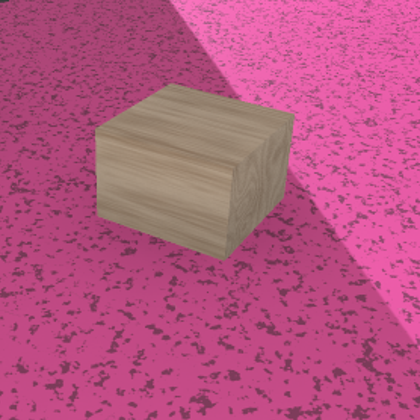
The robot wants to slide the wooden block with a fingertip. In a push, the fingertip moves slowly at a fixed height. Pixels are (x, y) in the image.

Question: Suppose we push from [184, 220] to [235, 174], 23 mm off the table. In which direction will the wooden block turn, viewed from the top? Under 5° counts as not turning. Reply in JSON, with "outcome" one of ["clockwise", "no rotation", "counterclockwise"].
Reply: {"outcome": "counterclockwise"}
